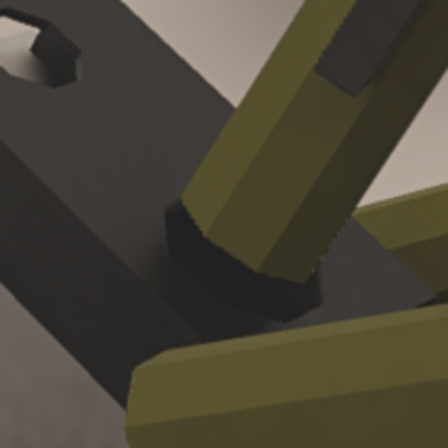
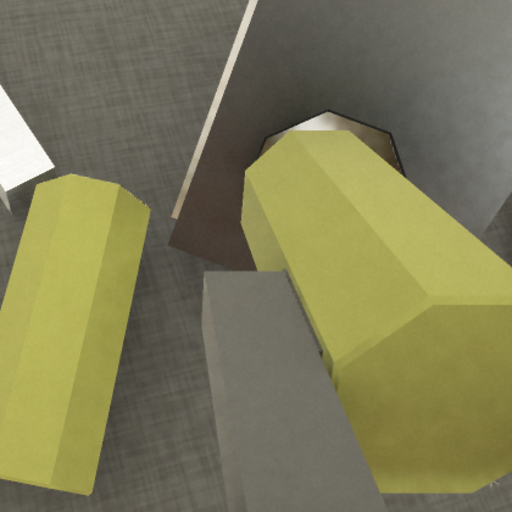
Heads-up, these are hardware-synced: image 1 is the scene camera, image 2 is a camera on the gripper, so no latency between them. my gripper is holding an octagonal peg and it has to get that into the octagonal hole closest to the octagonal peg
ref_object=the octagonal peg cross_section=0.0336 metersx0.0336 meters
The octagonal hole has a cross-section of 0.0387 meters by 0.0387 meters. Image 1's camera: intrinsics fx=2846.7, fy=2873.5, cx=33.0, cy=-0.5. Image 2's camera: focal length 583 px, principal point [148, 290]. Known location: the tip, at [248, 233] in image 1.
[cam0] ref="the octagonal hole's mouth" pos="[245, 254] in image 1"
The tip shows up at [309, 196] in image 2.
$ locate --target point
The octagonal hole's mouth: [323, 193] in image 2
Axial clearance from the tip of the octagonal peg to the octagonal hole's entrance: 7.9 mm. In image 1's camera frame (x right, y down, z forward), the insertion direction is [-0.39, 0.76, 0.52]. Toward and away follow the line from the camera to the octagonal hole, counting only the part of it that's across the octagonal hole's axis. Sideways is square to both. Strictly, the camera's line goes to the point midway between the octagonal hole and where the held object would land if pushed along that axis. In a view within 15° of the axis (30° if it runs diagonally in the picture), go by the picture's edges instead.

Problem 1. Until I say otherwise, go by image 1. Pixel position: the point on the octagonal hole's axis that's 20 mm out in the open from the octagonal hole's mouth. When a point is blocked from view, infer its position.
[283, 190]
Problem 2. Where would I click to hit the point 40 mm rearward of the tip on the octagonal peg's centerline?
[339, 92]
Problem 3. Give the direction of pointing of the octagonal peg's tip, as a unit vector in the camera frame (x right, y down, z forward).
[-0.48, 0.80, 0.35]
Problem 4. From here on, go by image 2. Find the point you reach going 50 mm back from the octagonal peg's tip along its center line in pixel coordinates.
[376, 294]
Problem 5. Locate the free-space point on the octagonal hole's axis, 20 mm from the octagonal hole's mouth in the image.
[328, 220]
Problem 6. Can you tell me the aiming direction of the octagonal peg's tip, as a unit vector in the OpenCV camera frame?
[0.00, -0.49, 0.87]
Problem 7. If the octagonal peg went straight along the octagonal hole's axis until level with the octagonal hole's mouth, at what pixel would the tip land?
[307, 186]
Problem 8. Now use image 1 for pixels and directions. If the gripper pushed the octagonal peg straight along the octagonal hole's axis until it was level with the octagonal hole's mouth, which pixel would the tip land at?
[232, 258]
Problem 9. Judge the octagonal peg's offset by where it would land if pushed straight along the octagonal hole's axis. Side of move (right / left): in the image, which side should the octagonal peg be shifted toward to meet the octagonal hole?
Right
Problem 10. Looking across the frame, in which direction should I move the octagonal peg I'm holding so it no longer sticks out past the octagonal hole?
To the right.
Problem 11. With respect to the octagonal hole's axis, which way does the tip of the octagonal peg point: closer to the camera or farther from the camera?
closer
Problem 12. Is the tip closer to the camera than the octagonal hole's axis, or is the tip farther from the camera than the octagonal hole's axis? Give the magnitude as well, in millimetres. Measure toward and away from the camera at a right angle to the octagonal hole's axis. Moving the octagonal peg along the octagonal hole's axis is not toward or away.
closer, 4 mm
